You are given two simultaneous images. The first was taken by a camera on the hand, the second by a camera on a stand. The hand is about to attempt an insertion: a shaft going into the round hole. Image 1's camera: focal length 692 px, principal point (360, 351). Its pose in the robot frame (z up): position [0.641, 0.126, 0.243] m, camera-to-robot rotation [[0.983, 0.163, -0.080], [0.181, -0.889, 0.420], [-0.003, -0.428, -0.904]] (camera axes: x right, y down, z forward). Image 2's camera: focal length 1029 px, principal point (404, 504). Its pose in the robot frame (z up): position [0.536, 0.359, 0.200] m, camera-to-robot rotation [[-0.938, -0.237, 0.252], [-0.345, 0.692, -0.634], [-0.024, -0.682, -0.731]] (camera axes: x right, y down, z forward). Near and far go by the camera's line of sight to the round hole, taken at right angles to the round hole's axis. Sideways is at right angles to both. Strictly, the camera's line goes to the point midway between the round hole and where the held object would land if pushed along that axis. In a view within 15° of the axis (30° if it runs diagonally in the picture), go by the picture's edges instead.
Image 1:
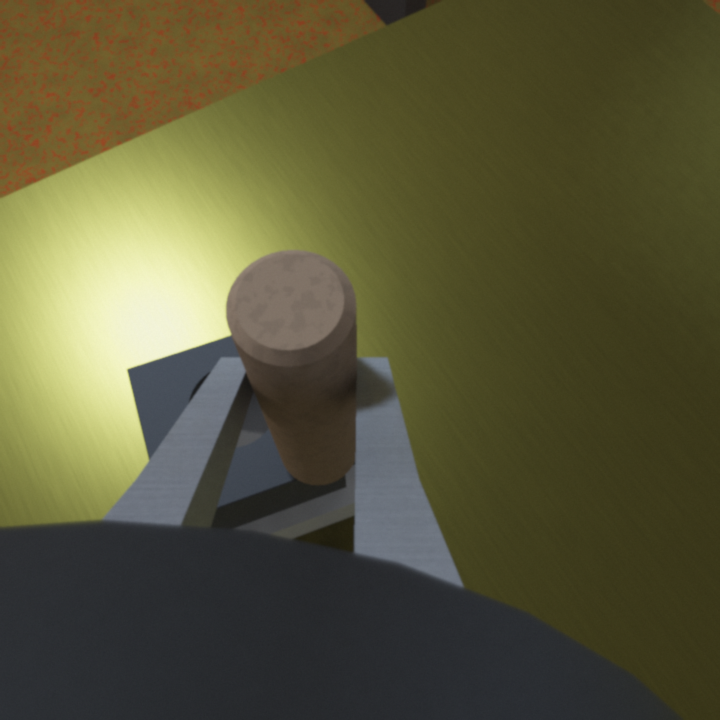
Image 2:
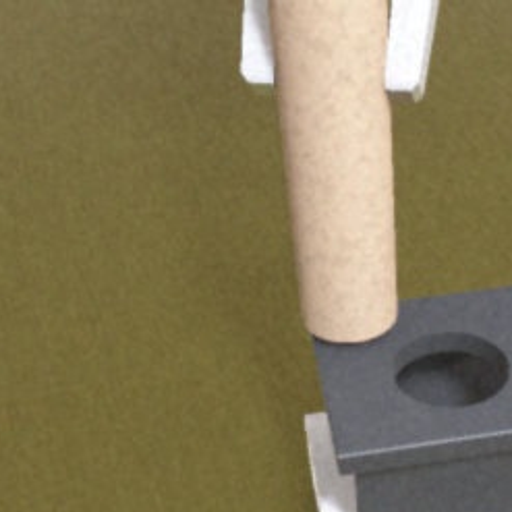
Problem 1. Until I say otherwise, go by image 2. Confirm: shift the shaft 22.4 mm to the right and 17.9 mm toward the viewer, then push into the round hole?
Yes. It's already straight, so go ahead.
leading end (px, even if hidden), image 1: (319, 448)
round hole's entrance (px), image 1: (233, 404)
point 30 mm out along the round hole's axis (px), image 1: (212, 362)
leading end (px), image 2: (350, 321)
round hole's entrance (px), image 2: (450, 368)
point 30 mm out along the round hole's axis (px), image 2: (452, 251)
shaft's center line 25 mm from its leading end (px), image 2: (343, 224)
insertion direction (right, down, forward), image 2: [0.02, 0.68, 0.73]
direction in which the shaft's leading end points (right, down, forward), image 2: [0.02, 0.70, 0.71]
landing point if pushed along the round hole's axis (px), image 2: (350, 322)
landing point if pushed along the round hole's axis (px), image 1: (319, 448)
